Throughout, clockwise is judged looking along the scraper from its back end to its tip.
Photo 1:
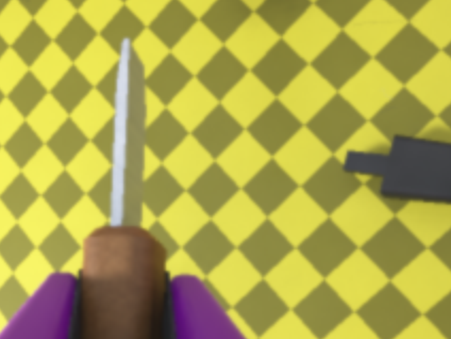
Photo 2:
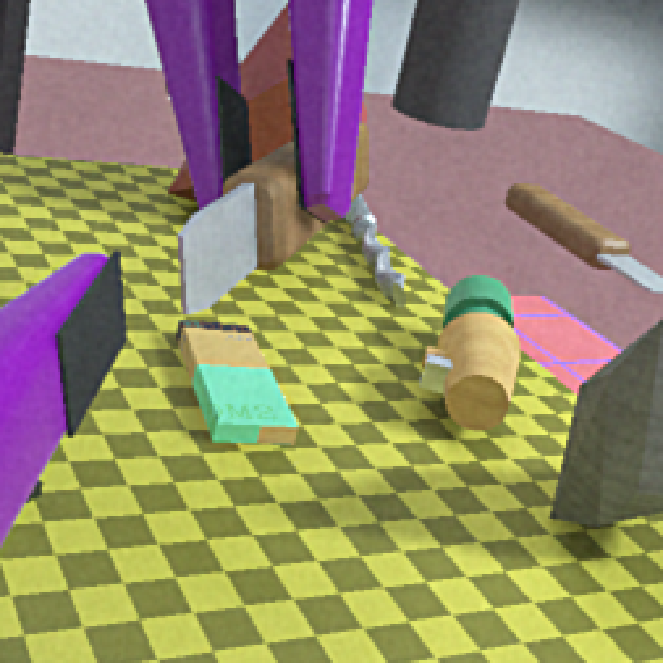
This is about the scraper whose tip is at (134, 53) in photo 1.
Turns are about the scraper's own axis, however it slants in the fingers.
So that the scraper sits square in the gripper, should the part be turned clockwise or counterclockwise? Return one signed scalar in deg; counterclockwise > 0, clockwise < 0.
-13
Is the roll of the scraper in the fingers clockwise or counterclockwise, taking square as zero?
counterclockwise
